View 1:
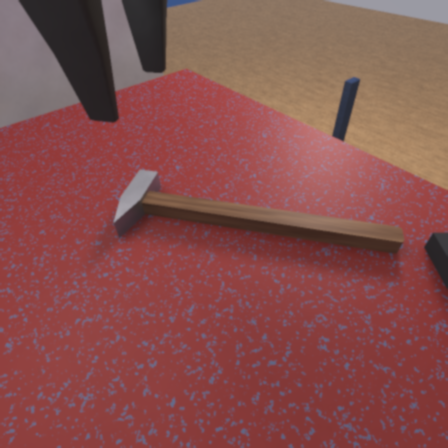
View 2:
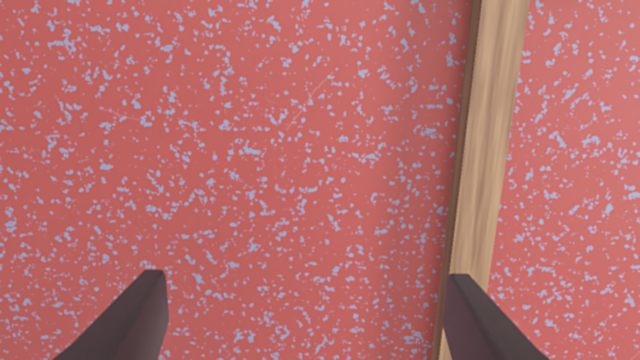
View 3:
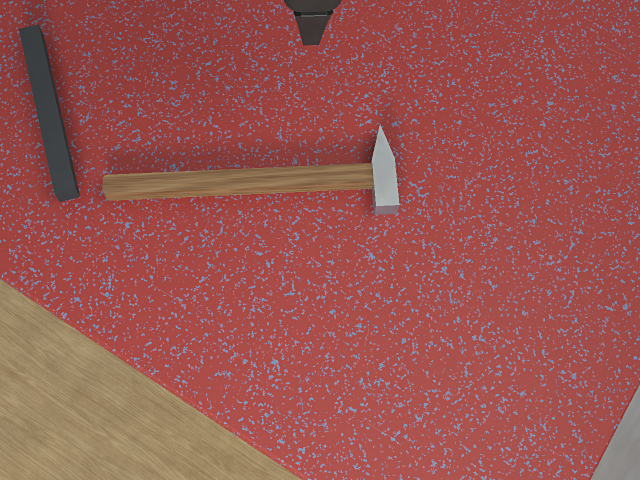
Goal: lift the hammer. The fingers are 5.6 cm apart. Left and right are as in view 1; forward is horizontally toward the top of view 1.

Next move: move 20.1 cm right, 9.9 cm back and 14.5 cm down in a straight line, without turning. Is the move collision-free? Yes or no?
Yes
